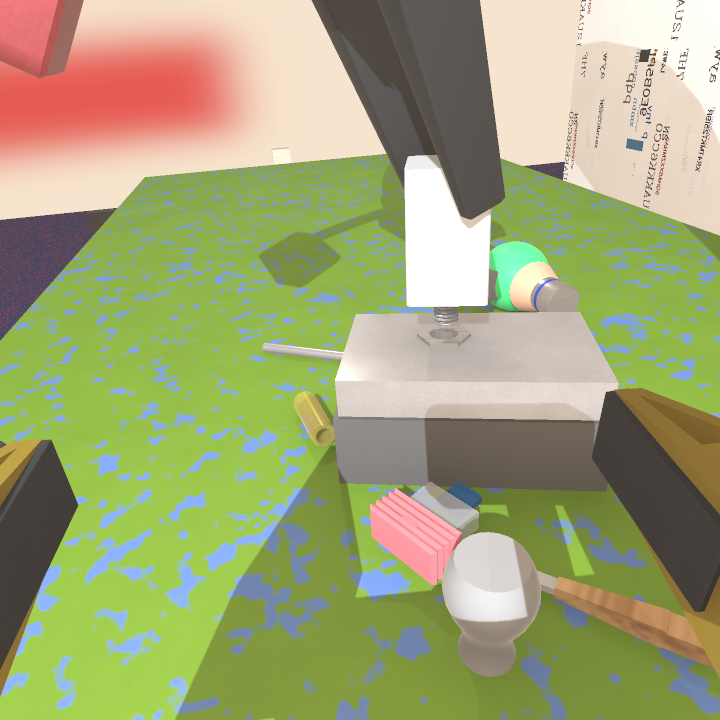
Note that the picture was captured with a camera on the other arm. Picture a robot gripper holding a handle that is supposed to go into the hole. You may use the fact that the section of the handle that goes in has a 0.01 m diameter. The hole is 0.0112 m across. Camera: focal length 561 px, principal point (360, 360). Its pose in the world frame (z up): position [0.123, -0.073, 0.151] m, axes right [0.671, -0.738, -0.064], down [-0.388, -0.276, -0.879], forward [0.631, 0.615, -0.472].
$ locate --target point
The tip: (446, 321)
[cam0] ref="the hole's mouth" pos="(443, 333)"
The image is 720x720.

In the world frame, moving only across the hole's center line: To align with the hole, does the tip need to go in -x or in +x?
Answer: +x
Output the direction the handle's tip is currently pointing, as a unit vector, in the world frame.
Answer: [0.00, 0.00, -1.00]
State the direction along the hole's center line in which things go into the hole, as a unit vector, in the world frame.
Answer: [0.00, 0.00, -1.00]
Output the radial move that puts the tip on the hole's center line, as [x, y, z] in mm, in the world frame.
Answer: [1.6, 2.2, 0.0]
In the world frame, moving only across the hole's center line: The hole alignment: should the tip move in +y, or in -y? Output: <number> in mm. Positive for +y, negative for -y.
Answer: 2.2
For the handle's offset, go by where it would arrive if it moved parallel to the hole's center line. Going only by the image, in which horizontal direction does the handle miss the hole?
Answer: Rightward
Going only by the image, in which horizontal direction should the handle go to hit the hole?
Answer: Leftward
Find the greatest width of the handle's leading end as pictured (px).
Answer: 24
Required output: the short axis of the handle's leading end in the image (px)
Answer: 10
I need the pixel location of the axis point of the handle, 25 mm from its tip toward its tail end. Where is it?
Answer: (446, 261)
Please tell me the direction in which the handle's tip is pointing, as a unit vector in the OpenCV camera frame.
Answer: [0.06, 0.88, 0.47]
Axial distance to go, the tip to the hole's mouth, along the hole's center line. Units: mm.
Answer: 6.6 mm
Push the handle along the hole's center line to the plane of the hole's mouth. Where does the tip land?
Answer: (446, 335)
